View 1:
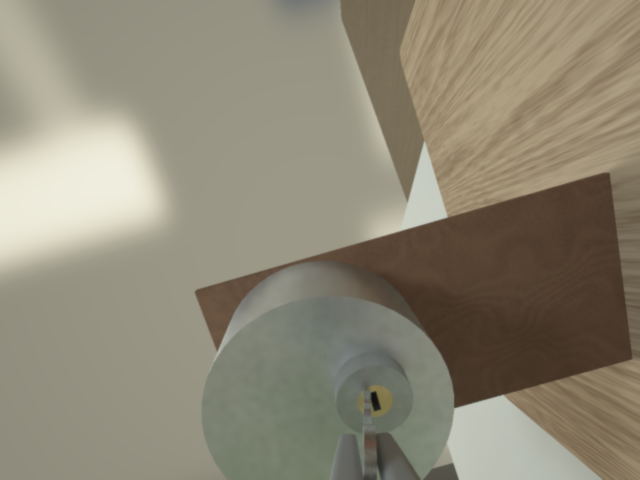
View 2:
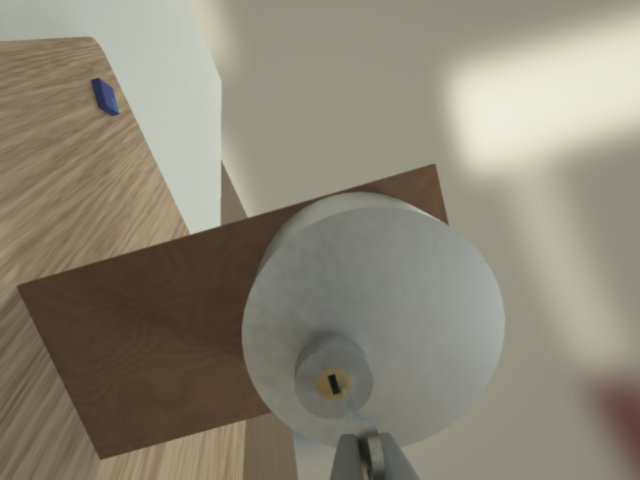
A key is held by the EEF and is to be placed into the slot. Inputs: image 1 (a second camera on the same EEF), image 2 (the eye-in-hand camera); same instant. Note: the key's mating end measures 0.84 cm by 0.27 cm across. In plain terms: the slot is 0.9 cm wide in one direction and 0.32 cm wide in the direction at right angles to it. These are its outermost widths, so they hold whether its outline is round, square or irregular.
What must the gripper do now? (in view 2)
Swing the key's back end 7° to the left, pivoting on its leading end. Turn it 16° anticlockwise, as seen from its back end. Shift the key 3.0 mm to the left and 4.7 mm toward the viewer. Then push it straight in.
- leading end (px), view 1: [366, 392]
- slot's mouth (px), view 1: [375, 401]
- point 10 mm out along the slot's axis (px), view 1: [379, 417]
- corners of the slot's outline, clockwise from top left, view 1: [368, 392], [376, 390], [381, 409], [373, 411]
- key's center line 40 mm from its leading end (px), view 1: [369, 472]
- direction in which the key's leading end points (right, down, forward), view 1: [0.09, -0.26, 0.96]
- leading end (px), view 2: [343, 394]
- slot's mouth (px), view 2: [334, 384]
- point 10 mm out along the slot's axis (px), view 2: [335, 399]
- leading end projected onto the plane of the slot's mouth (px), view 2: [343, 393]
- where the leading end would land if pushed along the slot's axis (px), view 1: [366, 392]
